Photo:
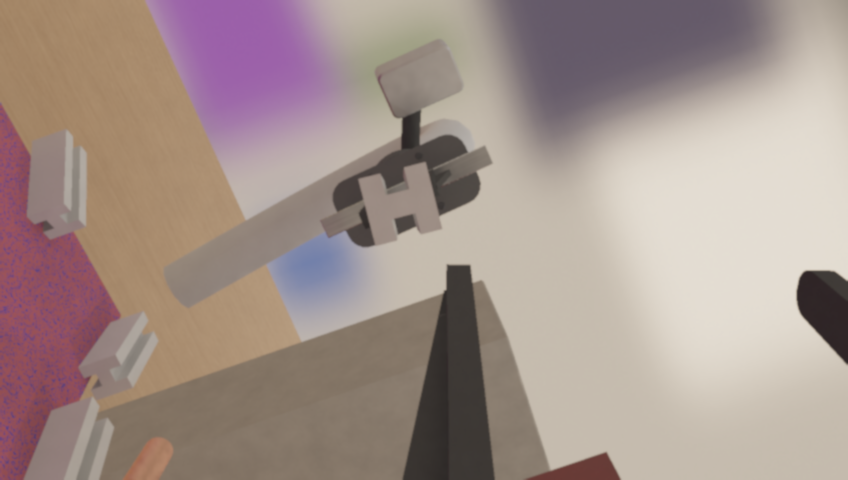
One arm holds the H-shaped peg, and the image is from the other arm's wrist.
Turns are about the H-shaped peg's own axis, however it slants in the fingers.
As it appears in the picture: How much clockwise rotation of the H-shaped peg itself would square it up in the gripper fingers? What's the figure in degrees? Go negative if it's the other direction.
-10
